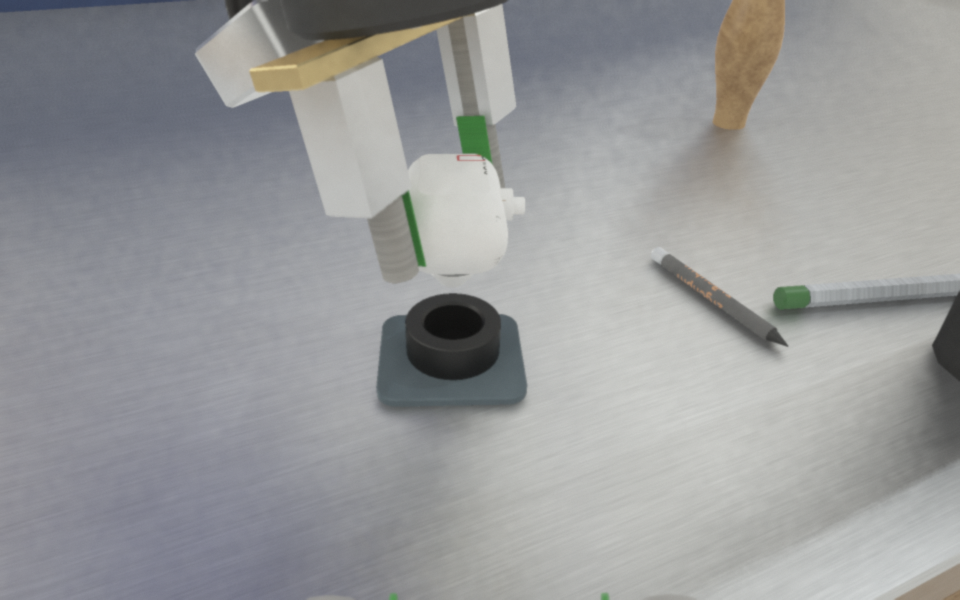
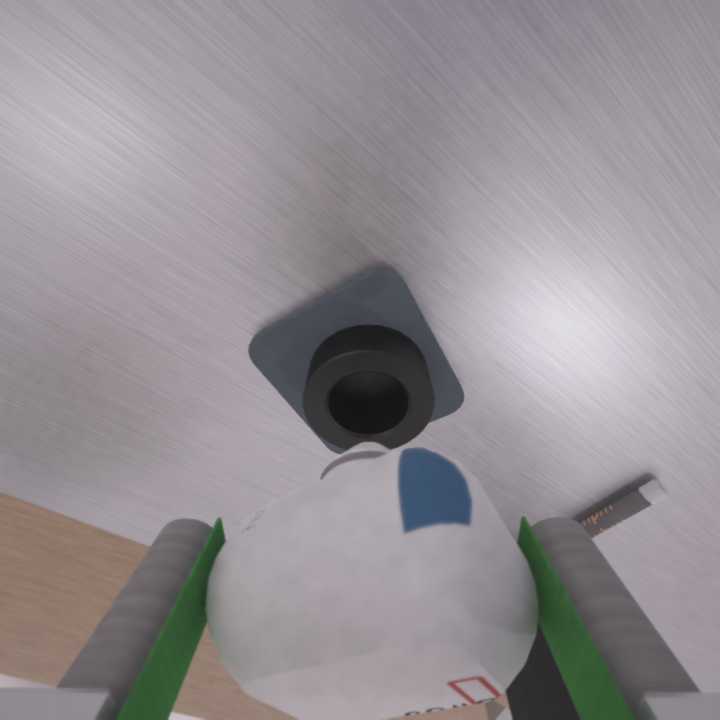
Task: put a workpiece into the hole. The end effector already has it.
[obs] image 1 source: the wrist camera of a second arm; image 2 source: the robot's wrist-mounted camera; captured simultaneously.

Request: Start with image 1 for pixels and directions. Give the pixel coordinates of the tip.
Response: [452, 280]
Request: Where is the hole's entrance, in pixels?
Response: [453, 319]
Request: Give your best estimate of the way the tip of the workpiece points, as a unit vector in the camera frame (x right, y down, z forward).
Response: [-0.03, 0.82, 0.58]
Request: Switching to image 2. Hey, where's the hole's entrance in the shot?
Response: [368, 407]
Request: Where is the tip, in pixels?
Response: [369, 455]
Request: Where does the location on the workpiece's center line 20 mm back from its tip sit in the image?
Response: [370, 530]
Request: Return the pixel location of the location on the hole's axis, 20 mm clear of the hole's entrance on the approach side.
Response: [368, 459]
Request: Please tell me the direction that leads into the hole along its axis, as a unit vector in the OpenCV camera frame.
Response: [0.01, -0.54, 0.84]
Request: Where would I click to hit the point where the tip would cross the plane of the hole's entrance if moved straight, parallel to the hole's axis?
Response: [368, 406]
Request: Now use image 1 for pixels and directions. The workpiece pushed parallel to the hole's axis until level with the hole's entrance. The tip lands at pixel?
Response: [452, 319]
